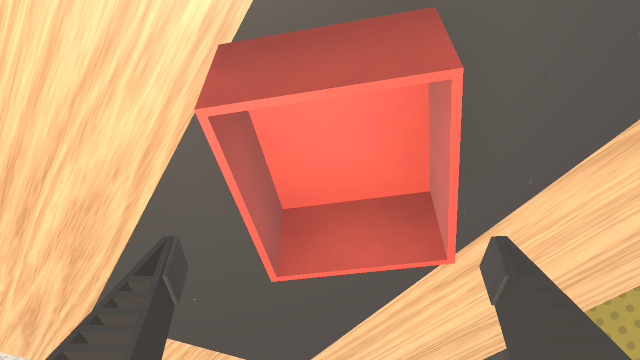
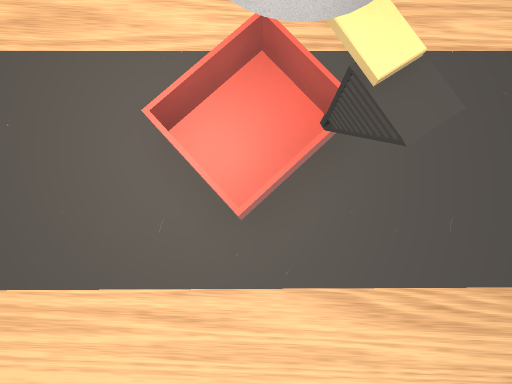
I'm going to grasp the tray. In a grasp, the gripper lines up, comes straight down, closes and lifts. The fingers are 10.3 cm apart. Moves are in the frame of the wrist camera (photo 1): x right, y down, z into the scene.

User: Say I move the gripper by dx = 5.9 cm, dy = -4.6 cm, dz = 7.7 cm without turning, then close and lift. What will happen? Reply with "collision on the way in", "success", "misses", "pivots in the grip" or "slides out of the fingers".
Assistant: success

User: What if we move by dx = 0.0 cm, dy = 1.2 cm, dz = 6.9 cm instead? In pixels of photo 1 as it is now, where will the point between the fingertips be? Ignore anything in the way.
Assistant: (329, 254)

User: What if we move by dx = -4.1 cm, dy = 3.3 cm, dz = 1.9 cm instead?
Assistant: (227, 327)
